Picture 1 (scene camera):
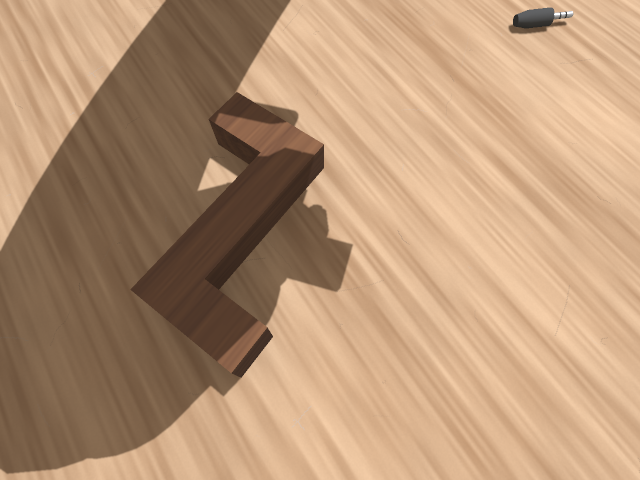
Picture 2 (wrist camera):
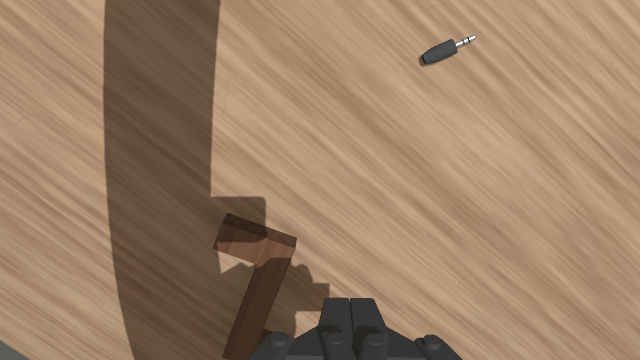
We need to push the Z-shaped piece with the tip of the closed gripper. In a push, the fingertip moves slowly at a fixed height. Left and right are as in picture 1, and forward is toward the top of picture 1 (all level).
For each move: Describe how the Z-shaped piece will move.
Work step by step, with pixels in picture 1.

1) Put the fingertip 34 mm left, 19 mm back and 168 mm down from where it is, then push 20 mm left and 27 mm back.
Center of mass: [239, 221]
Path: [332, 128] to [291, 174]
Looking along the push, its line passes 3 mm left of the center of mass.
That leaves almost no lever to turn it.
Answer: It slides along with almost no turn.
